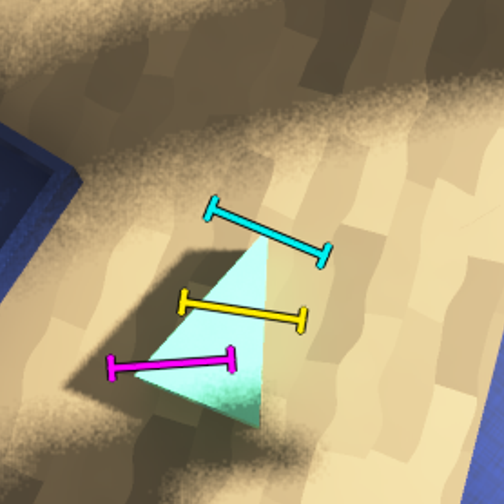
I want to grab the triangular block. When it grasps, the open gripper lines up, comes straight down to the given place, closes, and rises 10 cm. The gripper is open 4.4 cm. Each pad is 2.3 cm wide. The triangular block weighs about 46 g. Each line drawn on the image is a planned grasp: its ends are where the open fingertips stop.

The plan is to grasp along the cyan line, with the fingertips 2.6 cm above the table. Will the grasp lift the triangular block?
Yes
